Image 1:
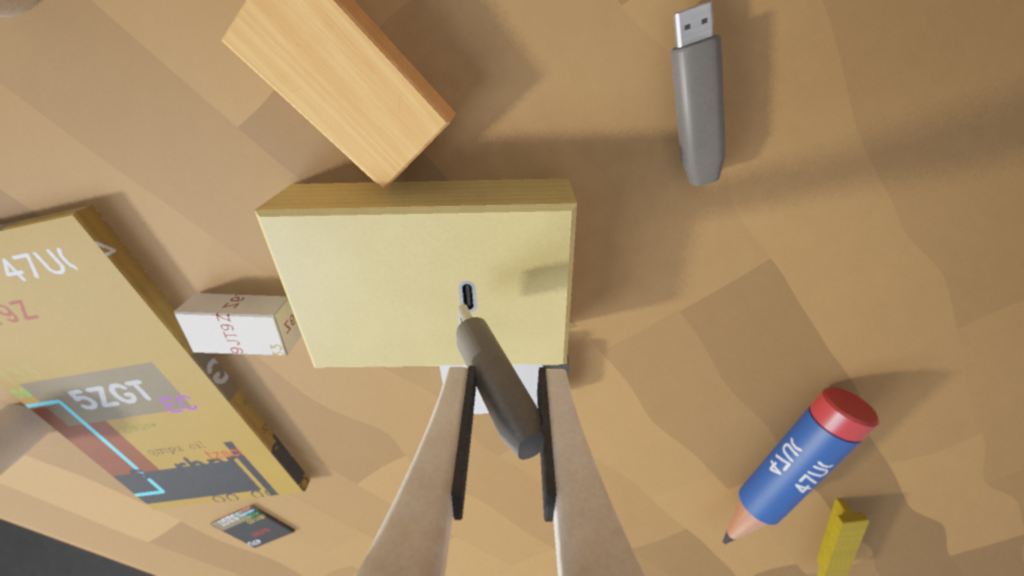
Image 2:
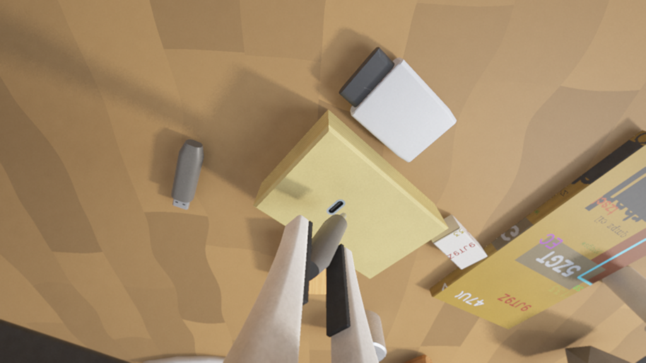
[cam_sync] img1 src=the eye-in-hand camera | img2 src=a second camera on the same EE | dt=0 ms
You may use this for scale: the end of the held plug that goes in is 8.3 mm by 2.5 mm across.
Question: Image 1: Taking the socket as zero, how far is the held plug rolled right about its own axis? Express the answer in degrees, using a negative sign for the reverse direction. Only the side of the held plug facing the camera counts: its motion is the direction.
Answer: 3
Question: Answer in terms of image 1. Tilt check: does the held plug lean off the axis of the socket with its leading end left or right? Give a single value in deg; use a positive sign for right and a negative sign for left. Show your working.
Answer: Leading end at (462, 316)
30 mm back along its center line: (508, 403)
If it were straight, that would be at (445, 408)
The difference has a component of 61.6 px right
At about 5.02 px/mm, that's 61.6 / 5.02 = 12.3 mm
Its back end leans asin(12.3 / 30) = 24° that way, so its leading end points left
Answer: -24
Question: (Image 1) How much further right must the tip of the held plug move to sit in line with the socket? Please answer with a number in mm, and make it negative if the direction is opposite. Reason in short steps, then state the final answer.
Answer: Leading end at (462, 316), socket at (467, 297)
Gap along the axis ≈ 8.1 mm
Pushed straight in, it lands at (465, 299)
Its miss has a component of 2.0 px left
Scale that way ≈ 3.68 px/mm
Offset = 2.0 / 3.68 = 0.5 mm
Answer: 0.5
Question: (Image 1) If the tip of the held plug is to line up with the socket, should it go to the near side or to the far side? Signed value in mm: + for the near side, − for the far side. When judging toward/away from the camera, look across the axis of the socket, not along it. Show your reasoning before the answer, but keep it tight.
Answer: Image 1: leading end at (462, 316), socket at (467, 297)
Image 2: leading end at (338, 218), socket at (335, 207)
Let g be the gap along the axis, d the offset away from image 1's camera, and s the offset to the right in image 1
s ≈ -0.5 mm
In image 1 it looks 5.3 mm out along the axis: 0.56 g + 0.83 d = 5.3
In image 2 it looks 5.1 mm out along the axis: 0.62 g - 0.41 d - 0.67 s = 5.1
Solving: g = 8.2 mm, d = 0.8 mm
Answer: 0.8
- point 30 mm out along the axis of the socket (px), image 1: (454, 375)
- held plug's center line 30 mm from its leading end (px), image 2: (318, 252)
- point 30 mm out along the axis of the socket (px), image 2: (338, 259)
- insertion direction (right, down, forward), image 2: [0.01, -0.54, 0.84]
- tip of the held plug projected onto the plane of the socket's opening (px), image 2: (338, 207)
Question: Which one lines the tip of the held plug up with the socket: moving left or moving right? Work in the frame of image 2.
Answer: left
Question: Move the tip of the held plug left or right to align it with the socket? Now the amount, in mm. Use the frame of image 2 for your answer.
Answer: left, 1.0 mm
